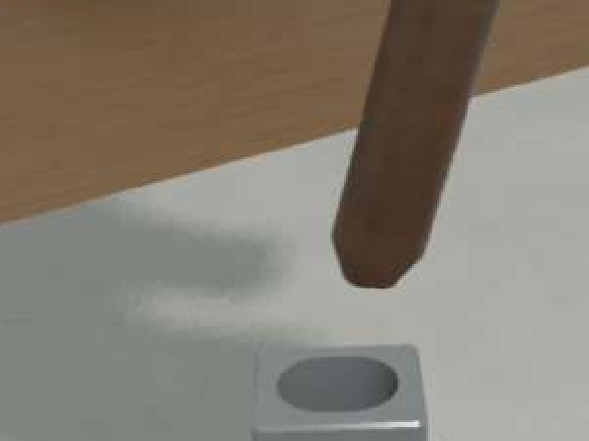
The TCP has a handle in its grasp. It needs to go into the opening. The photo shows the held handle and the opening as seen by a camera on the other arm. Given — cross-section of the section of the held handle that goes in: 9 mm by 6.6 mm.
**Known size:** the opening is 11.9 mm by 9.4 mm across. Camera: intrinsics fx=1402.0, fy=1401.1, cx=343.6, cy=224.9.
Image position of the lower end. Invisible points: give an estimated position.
[369, 275]
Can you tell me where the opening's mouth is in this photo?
[337, 383]
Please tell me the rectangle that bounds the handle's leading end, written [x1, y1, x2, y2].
[341, 262, 396, 289]
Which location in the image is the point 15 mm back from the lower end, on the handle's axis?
[405, 144]
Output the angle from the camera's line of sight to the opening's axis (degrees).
56 degrees
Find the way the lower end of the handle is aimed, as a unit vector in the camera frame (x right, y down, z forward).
[-0.20, 0.80, 0.57]
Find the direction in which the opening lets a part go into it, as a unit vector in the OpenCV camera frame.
[0.03, 0.89, 0.46]
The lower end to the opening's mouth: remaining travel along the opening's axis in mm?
10.2 mm
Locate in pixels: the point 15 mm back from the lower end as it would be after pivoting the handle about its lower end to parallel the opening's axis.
[366, 131]
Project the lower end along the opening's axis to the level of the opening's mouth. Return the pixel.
[371, 365]
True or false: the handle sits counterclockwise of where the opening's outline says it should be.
True.
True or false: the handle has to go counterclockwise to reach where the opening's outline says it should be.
False.
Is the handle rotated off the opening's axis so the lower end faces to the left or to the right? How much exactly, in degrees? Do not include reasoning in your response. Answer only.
Left, 13 degrees
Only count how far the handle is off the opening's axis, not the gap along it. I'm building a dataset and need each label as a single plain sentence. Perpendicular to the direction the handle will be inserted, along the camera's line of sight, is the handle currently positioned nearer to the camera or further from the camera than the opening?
It is positioned further from the camera.
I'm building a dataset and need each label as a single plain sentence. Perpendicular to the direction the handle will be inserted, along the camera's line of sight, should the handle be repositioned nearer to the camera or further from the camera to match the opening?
It should be repositioned nearer to the camera.
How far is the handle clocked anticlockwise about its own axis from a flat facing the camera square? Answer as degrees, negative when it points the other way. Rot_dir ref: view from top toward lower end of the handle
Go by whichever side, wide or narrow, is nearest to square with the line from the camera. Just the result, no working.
20
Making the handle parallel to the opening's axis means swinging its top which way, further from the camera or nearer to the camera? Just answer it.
Further
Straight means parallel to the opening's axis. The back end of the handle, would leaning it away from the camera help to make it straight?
Yes
